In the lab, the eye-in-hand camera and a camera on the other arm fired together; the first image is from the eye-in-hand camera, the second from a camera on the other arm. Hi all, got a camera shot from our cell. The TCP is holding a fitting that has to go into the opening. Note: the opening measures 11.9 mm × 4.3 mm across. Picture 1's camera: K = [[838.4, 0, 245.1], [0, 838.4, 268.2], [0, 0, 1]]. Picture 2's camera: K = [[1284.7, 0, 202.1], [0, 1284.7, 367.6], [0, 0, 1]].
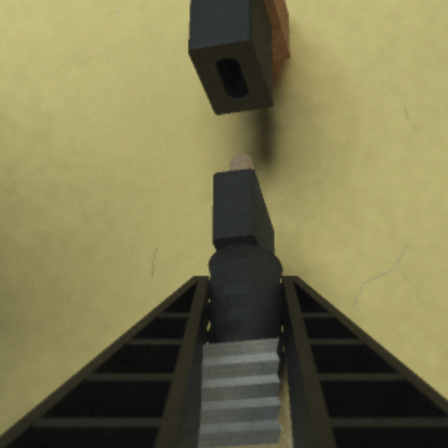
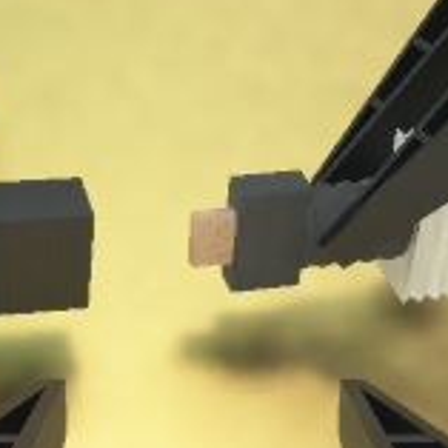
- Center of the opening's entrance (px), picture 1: (232, 79)
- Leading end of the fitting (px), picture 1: (245, 172)
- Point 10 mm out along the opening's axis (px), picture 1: (232, 122)
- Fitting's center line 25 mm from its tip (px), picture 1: (245, 293)
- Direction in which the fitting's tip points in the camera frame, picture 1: [-0.01, -0.87, 0.49]
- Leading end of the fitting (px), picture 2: (192, 239)
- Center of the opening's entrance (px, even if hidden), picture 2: (84, 243)
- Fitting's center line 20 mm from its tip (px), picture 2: (297, 228)
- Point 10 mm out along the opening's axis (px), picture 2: (141, 239)
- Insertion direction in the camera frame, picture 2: [-0.96, 0.09, -0.27]
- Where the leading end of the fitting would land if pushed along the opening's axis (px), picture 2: (81, 247)
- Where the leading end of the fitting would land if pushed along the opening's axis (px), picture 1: (245, 85)

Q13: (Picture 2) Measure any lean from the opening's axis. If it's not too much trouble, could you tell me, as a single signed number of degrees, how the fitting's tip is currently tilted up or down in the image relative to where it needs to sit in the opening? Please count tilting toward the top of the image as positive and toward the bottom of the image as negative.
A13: -2°

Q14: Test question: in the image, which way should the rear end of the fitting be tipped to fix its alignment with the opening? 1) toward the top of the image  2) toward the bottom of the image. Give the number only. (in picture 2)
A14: 2

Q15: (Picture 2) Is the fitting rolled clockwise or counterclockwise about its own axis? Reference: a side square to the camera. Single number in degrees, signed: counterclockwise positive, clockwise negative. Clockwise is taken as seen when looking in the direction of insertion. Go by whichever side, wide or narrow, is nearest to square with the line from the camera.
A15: 35

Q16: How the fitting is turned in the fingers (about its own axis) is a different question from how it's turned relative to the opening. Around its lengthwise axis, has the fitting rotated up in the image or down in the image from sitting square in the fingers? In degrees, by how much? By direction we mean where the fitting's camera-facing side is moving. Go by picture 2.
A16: 11° down

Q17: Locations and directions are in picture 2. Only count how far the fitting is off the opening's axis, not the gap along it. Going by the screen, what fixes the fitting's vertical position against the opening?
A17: Bring it higher

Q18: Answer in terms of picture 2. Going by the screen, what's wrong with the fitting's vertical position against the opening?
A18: It's low

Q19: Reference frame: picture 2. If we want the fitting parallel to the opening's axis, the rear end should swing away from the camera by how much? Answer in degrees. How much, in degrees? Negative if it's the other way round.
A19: 1

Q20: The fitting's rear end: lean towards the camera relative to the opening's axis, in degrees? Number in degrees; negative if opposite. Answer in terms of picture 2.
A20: 1

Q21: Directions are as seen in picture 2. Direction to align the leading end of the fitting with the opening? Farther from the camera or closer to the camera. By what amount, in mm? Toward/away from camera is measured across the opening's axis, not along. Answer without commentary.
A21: 2.9 mm closer

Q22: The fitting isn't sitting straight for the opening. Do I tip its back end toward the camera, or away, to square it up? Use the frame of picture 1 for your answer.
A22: Away
